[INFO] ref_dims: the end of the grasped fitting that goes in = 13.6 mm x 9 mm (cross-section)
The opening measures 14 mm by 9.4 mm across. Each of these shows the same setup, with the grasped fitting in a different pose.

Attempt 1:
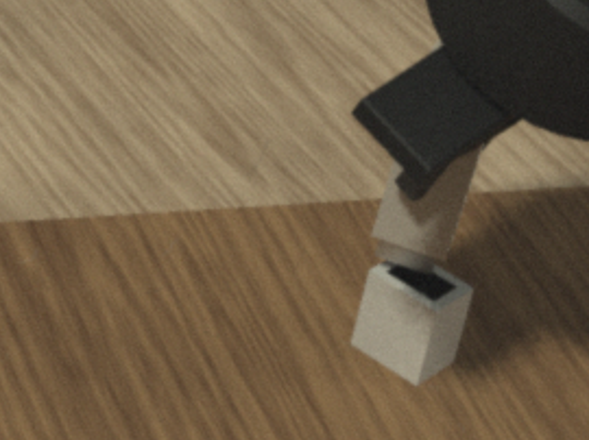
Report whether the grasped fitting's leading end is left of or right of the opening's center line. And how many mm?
left, 5 mm

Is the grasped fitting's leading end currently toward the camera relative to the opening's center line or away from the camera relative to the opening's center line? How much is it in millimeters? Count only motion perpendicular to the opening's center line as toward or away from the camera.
away, 3 mm
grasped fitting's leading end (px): (407, 253)
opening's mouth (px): (421, 279)
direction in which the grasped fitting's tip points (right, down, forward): [-0.10, 0.74, 0.66]

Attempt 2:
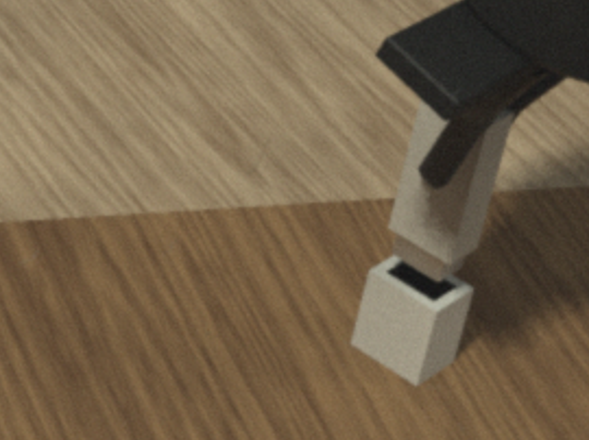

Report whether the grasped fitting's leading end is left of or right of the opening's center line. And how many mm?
0 mm

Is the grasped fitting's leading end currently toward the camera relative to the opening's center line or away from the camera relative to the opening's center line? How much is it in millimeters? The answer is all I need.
0 mm
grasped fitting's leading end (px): (426, 261)
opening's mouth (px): (421, 279)
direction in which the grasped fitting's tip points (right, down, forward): [-0.11, 0.84, 0.53]

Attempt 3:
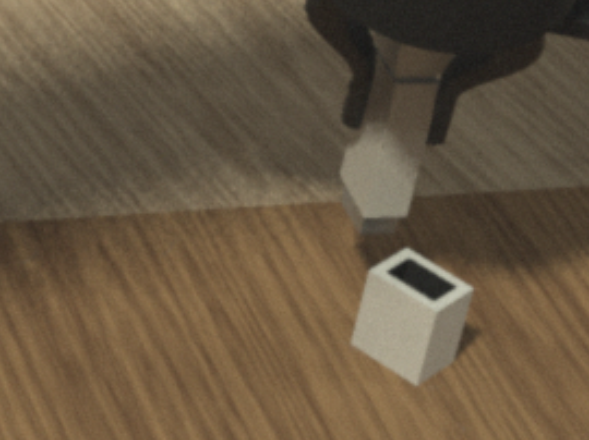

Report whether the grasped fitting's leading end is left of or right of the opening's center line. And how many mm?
left, 16 mm

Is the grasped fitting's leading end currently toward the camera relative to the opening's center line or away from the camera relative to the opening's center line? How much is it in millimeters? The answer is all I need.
away, 19 mm
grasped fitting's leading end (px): (367, 218)
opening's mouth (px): (421, 279)
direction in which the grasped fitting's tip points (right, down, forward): [-0.11, 0.84, 0.53]

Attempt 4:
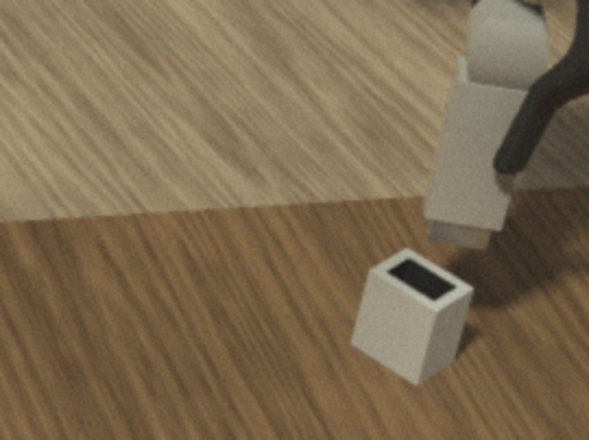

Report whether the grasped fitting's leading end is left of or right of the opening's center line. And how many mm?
right, 5 mm

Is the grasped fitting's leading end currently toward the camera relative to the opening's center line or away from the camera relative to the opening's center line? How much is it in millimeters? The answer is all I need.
away, 9 mm
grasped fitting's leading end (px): (456, 234)
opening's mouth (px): (421, 279)
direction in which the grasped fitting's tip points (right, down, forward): [-0.11, 0.84, 0.53]

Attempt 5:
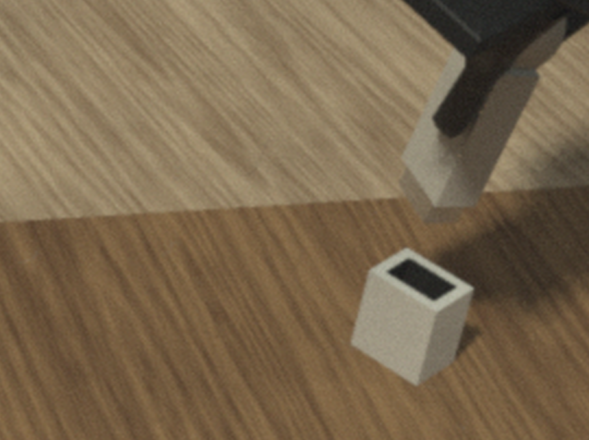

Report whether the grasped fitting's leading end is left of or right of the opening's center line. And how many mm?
left, 3 mm

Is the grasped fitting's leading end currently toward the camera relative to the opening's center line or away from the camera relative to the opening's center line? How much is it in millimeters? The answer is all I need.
away, 4 mm
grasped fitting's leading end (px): (426, 204)
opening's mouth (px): (421, 279)
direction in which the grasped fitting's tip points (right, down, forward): [-0.27, 0.80, 0.54]
